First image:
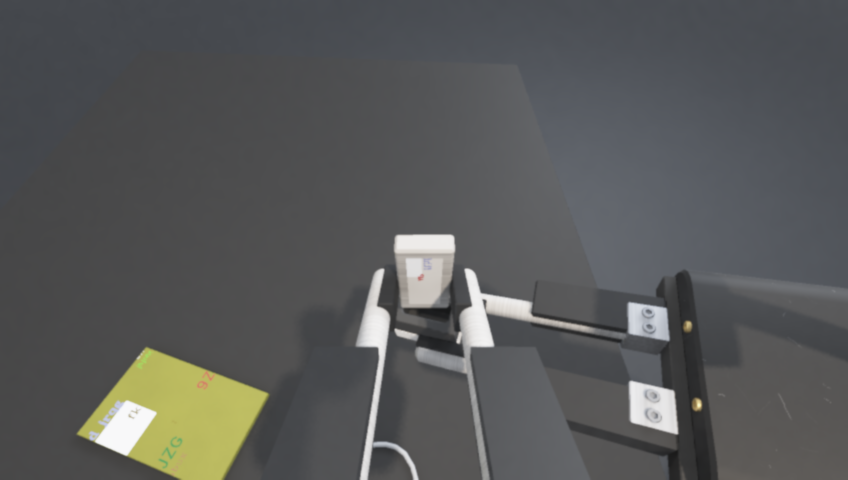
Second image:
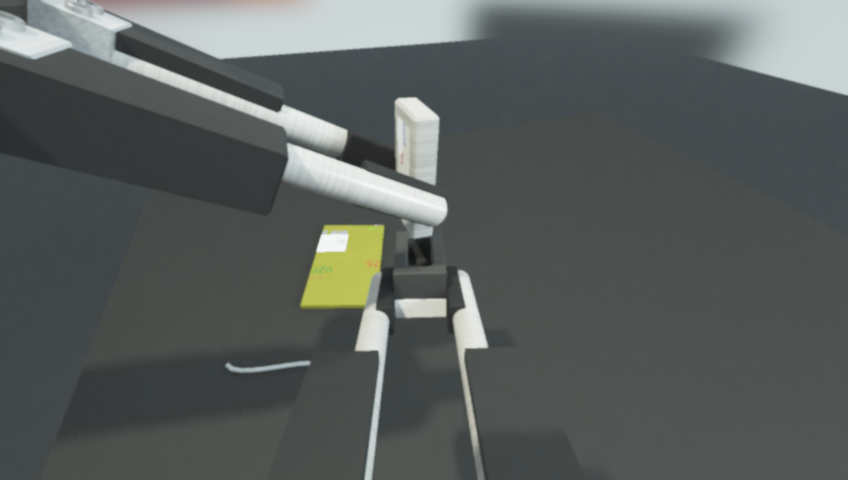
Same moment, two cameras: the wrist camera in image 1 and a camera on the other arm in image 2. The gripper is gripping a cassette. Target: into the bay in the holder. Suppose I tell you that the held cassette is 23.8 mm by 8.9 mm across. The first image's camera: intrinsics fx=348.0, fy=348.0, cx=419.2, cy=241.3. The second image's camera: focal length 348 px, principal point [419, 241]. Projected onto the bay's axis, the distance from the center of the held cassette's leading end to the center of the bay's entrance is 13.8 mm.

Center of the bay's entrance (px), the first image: [426, 308]
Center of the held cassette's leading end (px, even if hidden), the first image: [424, 300]
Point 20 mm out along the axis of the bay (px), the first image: [421, 290]
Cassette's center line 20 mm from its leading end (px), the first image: [424, 279]
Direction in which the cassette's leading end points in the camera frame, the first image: [0.01, 0.62, 0.79]
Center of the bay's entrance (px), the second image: [419, 249]
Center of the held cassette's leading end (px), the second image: [413, 223]
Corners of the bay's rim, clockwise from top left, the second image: [407, 236], [430, 235], [432, 265], [406, 265]
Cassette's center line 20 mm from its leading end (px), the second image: [414, 180]
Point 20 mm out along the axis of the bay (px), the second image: [418, 208]
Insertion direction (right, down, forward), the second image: [0.02, 0.87, 0.49]
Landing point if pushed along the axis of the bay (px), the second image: [414, 251]
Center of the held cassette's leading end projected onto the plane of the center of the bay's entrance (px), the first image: [427, 312]

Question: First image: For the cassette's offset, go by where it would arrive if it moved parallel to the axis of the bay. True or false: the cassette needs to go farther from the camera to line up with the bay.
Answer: True

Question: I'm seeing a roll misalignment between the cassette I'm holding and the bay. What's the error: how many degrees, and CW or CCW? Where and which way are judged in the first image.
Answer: 17.9° CCW

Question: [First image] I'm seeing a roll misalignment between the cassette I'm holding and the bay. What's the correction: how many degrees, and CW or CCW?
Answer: 17.9° CW

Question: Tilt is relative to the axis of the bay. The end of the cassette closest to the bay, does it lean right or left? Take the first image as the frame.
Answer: It leans left.

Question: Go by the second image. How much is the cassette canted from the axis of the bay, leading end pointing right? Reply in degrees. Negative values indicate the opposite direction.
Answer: -2.6

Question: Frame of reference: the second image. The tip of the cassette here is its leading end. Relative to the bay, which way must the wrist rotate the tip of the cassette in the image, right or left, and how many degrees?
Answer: Right, 2.6 degrees
